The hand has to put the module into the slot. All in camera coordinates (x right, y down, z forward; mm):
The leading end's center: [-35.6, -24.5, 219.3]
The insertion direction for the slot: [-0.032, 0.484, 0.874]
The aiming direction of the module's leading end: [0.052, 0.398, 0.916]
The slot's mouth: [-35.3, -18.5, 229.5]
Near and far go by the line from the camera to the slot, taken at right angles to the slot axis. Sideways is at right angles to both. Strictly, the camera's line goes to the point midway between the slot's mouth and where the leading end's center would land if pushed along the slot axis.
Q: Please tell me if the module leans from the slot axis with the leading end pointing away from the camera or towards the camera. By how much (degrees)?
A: away, 4°
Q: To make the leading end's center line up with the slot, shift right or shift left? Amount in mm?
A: right, 0.6 mm
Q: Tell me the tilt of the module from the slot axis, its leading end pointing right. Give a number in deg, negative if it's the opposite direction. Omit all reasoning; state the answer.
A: 6
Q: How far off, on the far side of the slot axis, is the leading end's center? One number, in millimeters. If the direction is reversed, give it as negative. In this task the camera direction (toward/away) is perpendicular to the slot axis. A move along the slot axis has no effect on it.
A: 0.4
